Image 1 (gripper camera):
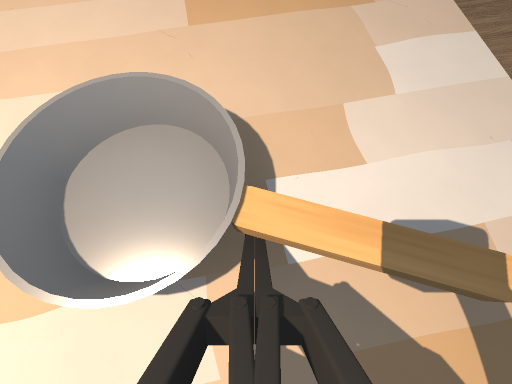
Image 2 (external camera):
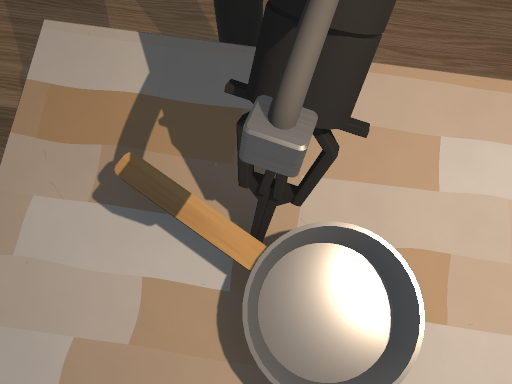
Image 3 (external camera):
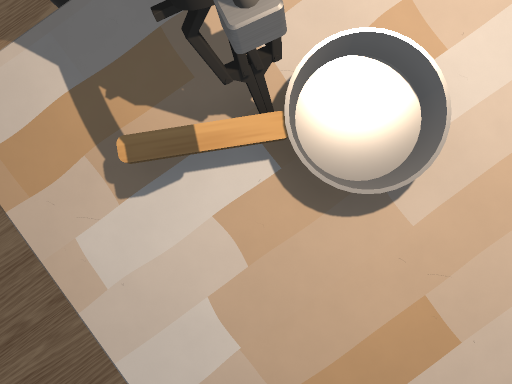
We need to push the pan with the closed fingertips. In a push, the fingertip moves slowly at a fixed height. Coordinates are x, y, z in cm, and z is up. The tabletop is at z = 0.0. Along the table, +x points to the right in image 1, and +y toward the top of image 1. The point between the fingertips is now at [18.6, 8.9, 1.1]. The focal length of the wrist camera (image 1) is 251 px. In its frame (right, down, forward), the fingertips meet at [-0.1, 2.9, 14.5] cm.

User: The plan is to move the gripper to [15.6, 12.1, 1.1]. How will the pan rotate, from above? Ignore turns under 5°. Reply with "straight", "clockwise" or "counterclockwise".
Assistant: counterclockwise
